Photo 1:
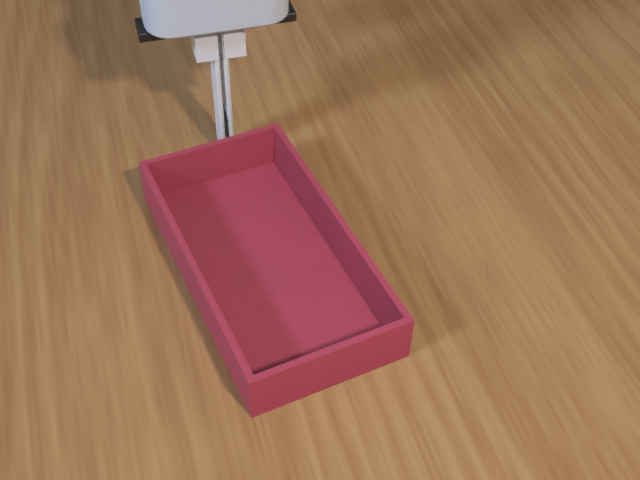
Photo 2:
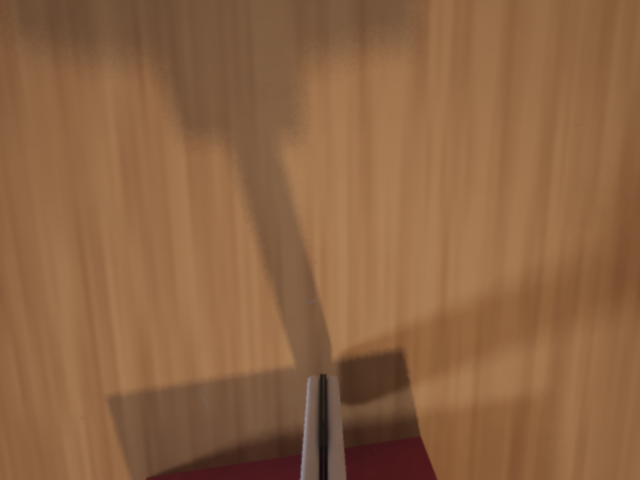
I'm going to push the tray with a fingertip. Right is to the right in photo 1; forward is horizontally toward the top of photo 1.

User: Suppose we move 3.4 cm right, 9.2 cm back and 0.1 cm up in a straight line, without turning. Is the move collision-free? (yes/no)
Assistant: no
